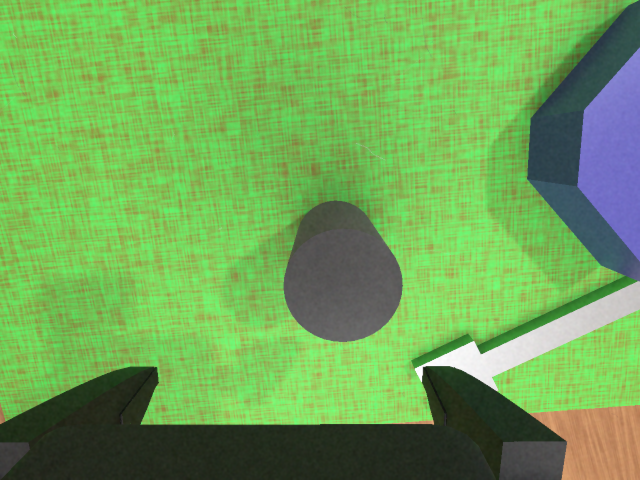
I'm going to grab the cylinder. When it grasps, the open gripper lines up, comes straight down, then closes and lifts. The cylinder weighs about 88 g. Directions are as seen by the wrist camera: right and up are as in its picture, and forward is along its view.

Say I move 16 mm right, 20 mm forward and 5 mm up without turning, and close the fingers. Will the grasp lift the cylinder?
No.

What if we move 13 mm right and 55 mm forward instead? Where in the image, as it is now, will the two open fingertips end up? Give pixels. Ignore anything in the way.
(236, 333) and (419, 333)

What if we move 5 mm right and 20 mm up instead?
(175, 311) and (439, 310)

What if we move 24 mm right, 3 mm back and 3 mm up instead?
(234, 369) and (505, 368)
